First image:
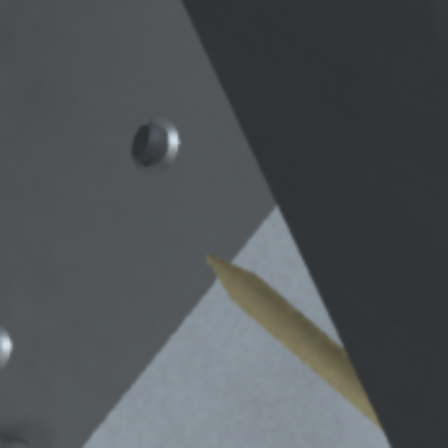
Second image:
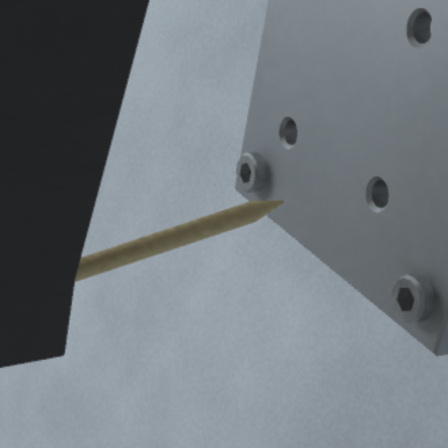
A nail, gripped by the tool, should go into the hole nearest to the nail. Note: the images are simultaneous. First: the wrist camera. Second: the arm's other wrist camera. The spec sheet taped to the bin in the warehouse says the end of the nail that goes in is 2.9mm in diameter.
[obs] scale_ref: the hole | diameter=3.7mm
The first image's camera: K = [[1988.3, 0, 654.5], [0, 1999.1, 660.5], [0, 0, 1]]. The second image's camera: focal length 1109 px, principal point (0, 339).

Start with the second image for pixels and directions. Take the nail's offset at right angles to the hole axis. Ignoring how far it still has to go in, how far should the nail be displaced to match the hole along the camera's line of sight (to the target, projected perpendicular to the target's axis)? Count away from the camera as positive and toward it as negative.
-6.4 mm

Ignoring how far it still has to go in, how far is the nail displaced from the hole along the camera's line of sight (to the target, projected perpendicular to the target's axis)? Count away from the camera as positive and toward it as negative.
+6.4 mm

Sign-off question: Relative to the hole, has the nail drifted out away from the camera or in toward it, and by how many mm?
Out away from the camera, 6.4 mm

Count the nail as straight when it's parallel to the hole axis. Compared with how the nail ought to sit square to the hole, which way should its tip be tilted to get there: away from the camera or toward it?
Away from the camera

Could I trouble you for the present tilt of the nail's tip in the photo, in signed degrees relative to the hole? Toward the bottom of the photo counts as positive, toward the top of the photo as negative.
-12°

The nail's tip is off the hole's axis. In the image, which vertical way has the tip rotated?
Up

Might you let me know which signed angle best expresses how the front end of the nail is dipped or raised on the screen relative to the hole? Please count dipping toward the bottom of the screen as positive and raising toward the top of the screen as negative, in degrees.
-12°
